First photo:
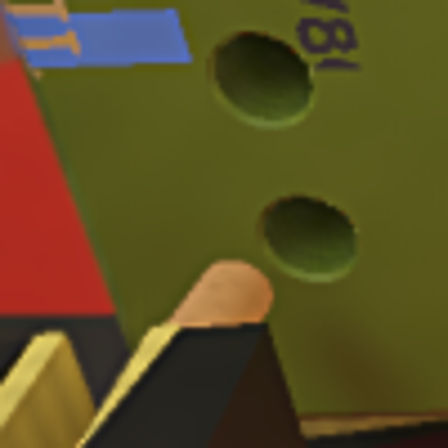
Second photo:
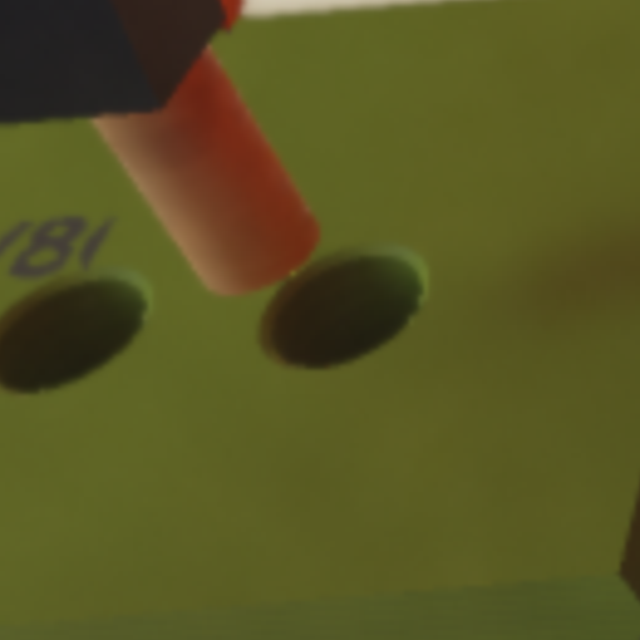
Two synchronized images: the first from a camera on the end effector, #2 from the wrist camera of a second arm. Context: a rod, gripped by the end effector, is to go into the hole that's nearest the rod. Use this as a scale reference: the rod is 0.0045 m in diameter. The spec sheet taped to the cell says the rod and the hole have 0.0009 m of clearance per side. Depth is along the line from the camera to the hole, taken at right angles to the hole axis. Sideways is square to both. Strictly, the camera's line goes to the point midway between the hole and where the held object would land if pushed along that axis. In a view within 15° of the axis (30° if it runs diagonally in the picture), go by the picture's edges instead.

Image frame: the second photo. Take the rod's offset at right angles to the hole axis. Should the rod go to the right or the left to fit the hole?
It should go to the right.

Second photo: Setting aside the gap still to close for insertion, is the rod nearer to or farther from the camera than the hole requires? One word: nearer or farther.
nearer

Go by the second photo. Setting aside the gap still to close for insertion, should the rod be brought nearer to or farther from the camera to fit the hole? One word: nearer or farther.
farther

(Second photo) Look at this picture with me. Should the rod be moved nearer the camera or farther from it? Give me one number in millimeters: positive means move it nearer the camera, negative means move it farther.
-1.9 mm
